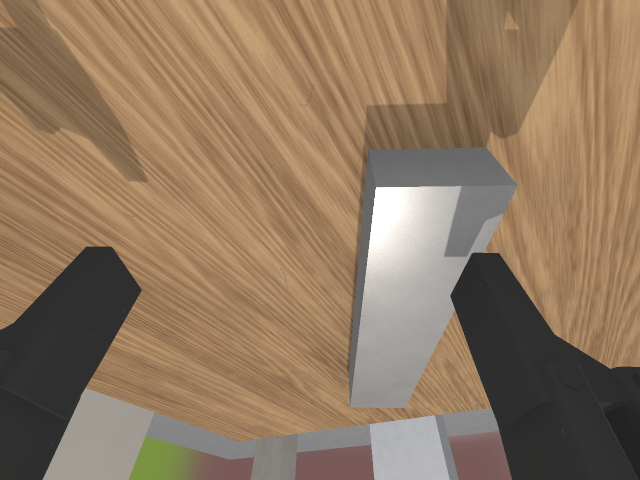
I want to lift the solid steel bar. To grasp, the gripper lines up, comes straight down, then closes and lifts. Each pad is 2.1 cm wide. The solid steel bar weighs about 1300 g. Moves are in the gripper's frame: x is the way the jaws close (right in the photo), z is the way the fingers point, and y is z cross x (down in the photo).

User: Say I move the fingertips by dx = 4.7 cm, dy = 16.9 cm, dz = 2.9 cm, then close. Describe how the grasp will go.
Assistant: It swings in the fingers, since they grip too far from its center of mass.

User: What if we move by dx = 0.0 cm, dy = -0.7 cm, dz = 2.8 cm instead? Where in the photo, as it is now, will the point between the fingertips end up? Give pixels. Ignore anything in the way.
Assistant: (298, 200)
